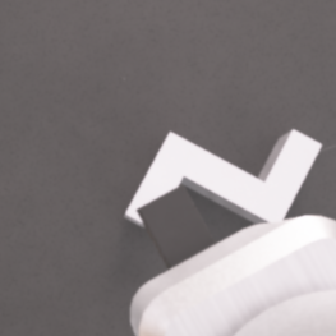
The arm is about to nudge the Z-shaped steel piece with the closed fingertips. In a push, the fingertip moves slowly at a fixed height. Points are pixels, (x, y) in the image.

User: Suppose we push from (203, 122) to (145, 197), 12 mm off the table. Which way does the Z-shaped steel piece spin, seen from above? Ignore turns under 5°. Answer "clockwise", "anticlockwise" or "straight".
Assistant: anticlockwise
